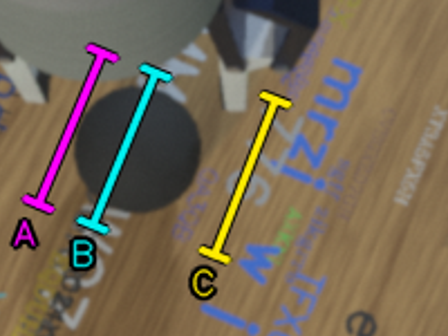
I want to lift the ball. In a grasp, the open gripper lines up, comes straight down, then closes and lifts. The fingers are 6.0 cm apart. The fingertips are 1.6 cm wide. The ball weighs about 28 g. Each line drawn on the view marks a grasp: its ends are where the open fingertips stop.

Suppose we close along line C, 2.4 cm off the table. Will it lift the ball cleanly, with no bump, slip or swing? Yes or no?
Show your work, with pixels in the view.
Open fingertips: (214, 254) and (275, 99)
Way in: clear.
Between the pads: nothing. They close 0.9 cm to the side of it.
Answer: No
